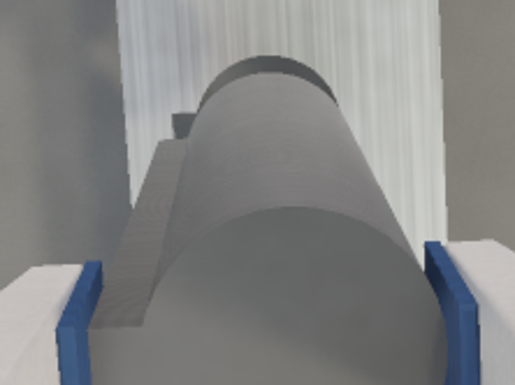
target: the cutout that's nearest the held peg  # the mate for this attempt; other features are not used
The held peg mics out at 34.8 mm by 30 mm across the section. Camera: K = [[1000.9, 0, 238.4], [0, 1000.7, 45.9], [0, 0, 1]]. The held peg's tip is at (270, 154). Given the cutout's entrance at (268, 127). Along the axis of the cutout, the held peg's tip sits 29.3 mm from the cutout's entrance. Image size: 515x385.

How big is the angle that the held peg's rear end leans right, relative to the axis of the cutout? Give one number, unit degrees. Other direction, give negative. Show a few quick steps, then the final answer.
Tip at (270, 154)
50 mm back along its center line: (280, 244)
If it were straight, that would be at (280, 244)
The difference has a component of 0.0 px left
At about 7.65 px/mm, that's 0.0 / 7.65 = 0.0 mm
Its rear end leans asin(0.0 / 50) = 0° that way
So: 0
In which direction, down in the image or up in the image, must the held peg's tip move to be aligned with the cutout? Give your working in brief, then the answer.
Tip at (270, 154), cutout at (268, 127)
Gap along the axis ≈ 29.3 mm
Pushed straight in, it lands at (266, 121)
Its miss has a component of 5.7 px up in the image
Scale that way ≈ 4.69 px/mm
Offset = 5.7 / 4.69 = 1.2 mm
So: Down
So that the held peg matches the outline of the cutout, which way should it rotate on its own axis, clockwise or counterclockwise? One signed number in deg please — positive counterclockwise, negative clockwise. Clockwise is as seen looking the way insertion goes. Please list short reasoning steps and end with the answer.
Across its tip, its midline runs from (173, 160) to (366, 148)
Matched to the cutout, that would run from (173, 160) to (366, 148)
So it's rolled about 0°
So: 0
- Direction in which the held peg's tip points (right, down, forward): [0.00, -0.13, 0.99]
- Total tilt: 0 degrees
